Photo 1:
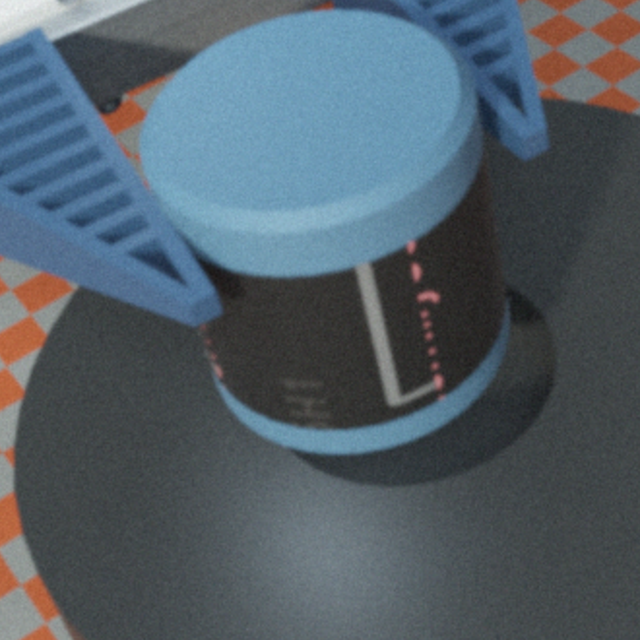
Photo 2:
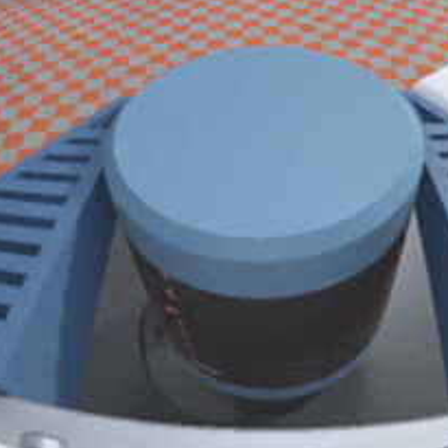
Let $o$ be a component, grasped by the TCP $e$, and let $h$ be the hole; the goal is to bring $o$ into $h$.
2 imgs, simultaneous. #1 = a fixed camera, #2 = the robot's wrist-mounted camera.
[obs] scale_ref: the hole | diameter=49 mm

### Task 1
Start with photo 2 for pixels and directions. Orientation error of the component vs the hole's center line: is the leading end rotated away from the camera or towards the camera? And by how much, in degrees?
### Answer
1° towards
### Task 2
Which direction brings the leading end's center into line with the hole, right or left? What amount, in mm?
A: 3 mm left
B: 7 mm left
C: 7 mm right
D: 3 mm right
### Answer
B
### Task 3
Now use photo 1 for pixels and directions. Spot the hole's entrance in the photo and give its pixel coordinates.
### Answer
(410, 369)
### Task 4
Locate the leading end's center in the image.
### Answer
(362, 342)
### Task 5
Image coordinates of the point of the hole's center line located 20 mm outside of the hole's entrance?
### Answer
(390, 284)
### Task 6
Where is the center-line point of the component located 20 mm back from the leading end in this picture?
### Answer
(341, 254)
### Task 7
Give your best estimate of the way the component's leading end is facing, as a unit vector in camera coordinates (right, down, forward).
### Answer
[0.14, 0.73, 0.67]
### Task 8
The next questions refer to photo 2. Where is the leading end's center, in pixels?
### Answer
(271, 300)
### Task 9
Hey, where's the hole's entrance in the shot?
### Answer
(241, 326)
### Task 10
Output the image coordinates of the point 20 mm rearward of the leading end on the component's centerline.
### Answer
(268, 245)
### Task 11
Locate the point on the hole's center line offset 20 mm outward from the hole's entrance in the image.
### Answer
(234, 282)
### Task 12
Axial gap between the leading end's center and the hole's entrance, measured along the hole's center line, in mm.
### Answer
12 mm
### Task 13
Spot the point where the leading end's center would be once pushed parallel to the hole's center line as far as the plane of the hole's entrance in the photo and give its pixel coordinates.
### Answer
(272, 324)
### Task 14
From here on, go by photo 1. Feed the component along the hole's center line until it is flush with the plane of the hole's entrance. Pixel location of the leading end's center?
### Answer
(374, 390)
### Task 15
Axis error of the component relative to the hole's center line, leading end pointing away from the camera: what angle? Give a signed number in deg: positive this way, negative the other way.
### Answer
+1
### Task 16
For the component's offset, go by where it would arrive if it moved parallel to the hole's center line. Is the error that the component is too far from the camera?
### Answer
No
